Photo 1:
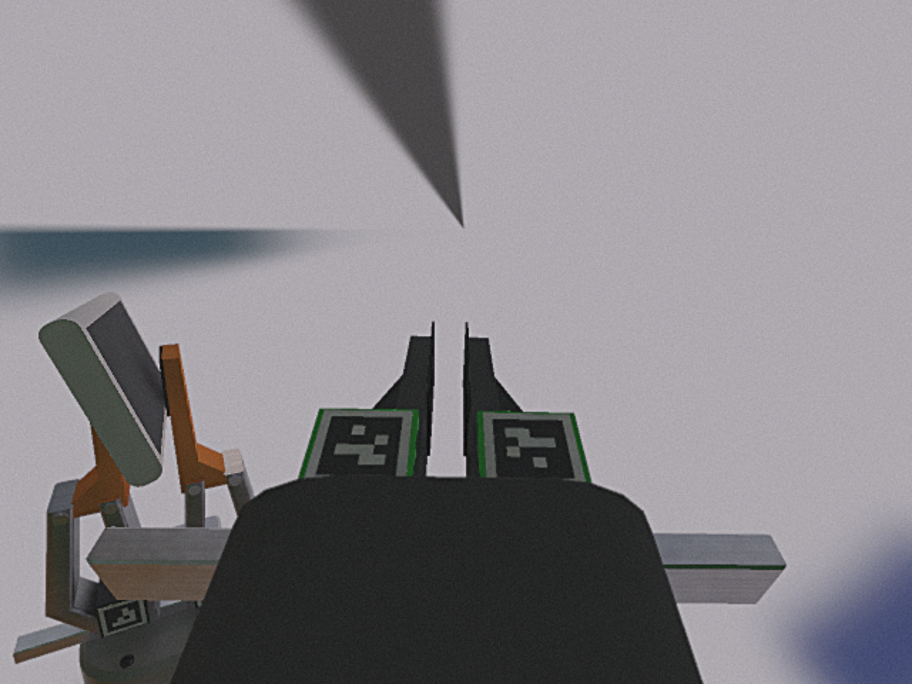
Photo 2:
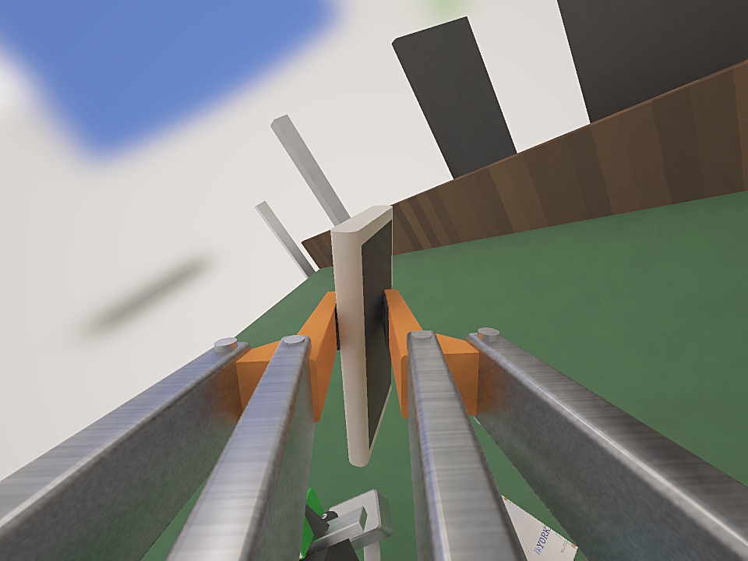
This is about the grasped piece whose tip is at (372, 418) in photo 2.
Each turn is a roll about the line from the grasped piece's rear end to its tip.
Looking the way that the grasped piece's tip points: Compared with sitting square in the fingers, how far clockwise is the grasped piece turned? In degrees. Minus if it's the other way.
18.1
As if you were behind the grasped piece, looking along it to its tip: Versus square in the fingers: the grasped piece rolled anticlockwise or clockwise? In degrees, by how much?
Clockwise, 18.1 degrees
